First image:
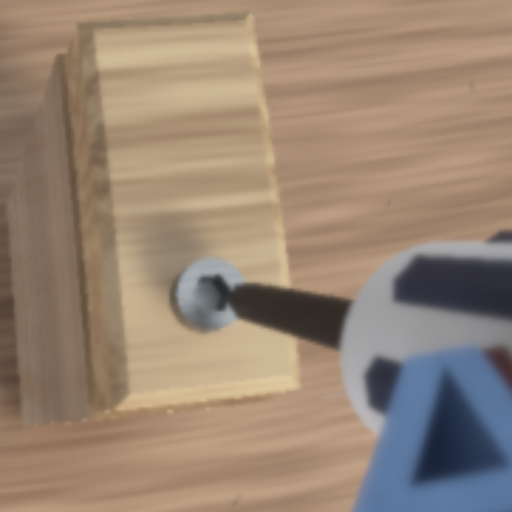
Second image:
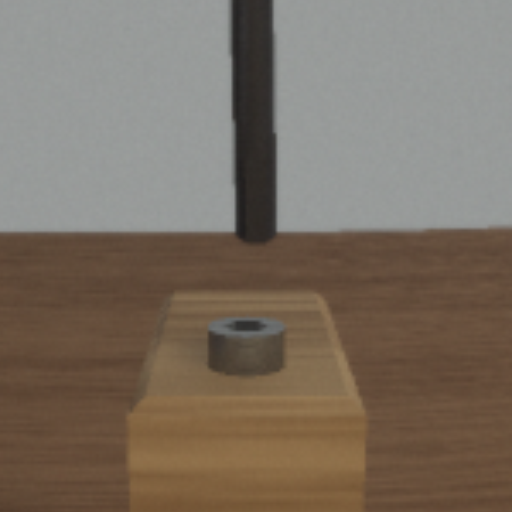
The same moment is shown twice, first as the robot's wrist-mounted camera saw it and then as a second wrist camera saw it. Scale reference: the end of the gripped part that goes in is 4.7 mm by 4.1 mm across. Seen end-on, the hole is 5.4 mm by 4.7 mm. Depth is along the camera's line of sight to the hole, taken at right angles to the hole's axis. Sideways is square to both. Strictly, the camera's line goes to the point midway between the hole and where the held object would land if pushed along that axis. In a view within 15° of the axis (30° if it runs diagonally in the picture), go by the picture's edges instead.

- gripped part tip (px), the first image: [245, 300]
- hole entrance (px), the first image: [212, 293]
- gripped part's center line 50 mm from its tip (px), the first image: [407, 340]
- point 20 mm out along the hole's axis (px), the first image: [254, 271]
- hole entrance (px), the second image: [246, 326]
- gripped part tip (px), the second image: [256, 238]
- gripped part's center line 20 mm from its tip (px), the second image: [253, 65]
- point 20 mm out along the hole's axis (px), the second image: [246, 158]
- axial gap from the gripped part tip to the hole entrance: 11 mm
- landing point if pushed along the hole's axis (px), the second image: [256, 331]
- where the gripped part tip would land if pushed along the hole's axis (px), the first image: [222, 310]

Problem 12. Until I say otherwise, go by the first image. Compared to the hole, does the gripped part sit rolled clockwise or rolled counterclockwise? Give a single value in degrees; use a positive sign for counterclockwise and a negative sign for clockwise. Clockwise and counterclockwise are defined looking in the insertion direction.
0

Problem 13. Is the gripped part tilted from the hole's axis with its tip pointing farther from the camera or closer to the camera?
farther

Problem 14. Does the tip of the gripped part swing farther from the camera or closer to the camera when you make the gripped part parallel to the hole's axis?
closer

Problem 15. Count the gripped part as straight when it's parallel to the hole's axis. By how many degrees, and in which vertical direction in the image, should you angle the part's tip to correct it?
9° down

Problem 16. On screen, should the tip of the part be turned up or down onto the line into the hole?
down

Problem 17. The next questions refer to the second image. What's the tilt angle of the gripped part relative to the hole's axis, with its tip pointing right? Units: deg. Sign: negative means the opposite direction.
1

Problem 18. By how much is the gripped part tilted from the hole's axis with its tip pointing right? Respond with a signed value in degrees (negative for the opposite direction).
1
